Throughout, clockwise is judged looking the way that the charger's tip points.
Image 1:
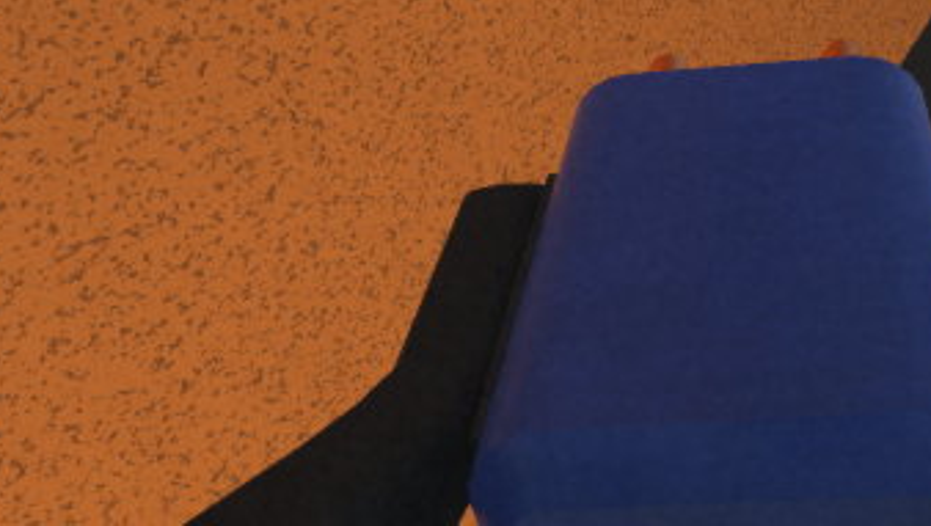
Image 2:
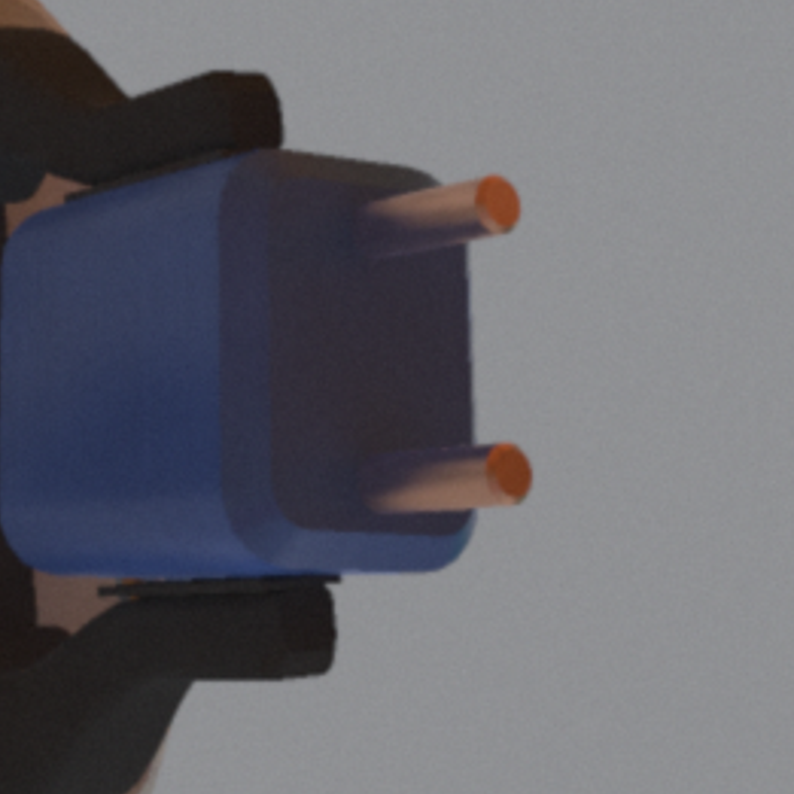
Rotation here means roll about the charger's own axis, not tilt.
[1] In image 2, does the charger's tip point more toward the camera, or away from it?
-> Toward
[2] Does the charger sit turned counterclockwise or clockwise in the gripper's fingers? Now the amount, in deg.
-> 6° counterclockwise
